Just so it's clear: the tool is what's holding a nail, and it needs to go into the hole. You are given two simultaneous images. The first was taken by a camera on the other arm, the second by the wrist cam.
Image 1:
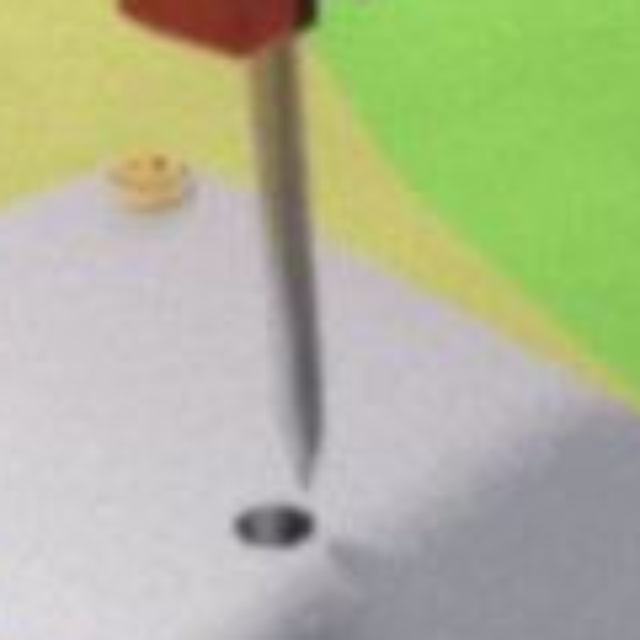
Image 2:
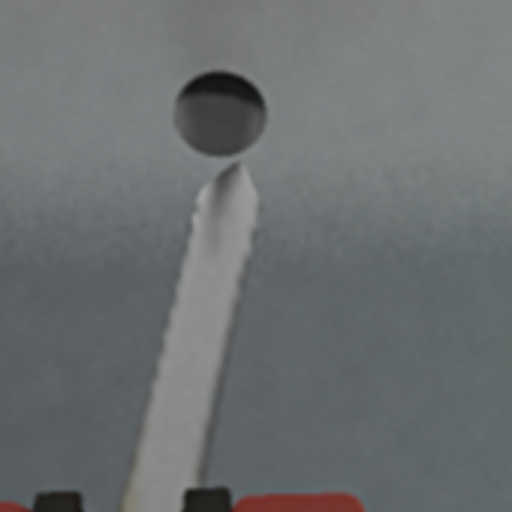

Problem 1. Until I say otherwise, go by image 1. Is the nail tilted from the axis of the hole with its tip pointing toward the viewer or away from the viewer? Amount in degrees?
Away, 2 degrees
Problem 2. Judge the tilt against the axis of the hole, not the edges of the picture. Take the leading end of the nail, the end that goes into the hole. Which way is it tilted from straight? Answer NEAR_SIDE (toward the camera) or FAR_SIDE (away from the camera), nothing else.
FAR_SIDE
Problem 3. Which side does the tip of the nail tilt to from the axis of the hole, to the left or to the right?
Right
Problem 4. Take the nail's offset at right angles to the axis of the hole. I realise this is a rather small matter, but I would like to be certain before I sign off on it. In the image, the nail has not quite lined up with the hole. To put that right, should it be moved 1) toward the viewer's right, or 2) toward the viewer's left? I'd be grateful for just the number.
2
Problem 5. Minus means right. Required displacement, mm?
2 mm
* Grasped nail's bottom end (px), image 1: (306, 489)
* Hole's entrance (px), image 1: (275, 526)
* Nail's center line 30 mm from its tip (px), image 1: (276, 117)
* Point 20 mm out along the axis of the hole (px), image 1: (269, 283)
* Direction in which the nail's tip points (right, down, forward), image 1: [0.08, 0.79, 0.61]
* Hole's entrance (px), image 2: (219, 114)
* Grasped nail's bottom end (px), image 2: (238, 164)
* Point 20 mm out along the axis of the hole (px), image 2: (201, 272)
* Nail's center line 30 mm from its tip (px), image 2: (177, 430)
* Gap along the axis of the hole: 3 mm
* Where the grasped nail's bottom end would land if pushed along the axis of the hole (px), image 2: (240, 141)
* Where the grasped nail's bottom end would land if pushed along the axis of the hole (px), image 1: (307, 527)
